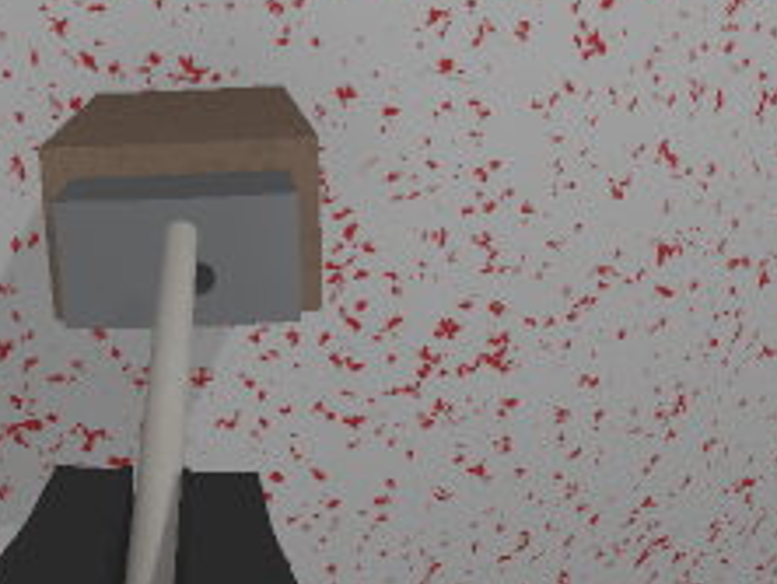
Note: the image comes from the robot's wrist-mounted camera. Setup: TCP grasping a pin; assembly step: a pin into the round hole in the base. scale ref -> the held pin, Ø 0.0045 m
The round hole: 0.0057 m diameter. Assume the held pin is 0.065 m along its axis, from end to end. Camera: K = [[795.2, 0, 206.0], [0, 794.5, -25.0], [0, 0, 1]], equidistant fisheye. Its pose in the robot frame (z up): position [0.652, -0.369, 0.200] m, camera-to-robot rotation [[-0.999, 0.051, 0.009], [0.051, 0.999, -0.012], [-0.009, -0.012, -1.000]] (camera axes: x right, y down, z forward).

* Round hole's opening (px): [196, 278]
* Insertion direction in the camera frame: [0.01, 0.01, 1.00]
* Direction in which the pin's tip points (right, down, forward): [0.02, -0.33, 0.94]
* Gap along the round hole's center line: 12 mm
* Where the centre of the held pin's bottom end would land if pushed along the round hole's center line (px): [184, 207]
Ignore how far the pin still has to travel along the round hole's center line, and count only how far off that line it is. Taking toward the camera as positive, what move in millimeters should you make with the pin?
-11 mm
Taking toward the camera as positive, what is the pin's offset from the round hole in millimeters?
11 mm
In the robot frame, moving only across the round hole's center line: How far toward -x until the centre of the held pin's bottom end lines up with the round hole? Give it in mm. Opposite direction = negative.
1
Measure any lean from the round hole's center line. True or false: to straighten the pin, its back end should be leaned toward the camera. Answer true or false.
true
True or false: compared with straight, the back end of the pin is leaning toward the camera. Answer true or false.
false
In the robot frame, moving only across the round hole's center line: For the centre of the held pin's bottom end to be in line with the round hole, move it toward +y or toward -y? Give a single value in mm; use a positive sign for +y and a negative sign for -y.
12
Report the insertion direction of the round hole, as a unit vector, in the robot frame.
[0.00, 0.00, -1.00]
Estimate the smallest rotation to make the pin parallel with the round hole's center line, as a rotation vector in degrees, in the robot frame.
[20, -2, 0]
